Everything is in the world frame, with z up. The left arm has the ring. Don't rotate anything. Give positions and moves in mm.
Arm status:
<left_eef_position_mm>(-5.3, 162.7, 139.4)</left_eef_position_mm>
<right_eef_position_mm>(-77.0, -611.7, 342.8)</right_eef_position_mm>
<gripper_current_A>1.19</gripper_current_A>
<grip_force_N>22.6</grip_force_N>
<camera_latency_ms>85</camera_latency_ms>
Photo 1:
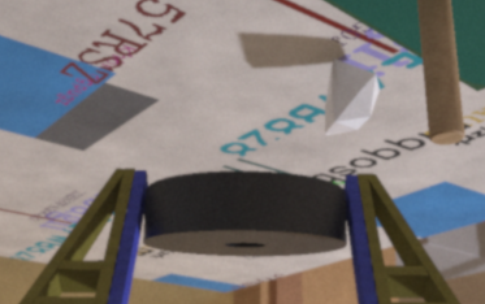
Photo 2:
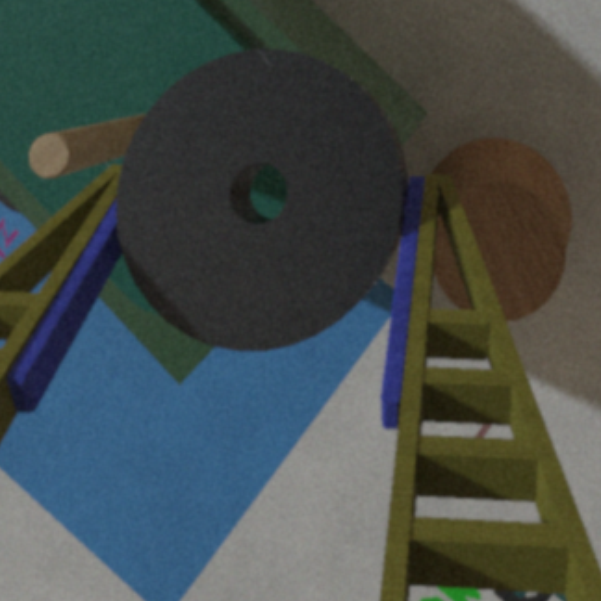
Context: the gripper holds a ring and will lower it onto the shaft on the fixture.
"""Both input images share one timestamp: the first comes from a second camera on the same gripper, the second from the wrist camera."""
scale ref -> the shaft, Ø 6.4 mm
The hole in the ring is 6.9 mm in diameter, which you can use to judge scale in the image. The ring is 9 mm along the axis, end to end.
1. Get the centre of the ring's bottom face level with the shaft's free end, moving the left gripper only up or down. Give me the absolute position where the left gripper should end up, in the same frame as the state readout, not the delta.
(-5.3, 162.7, 127.9)
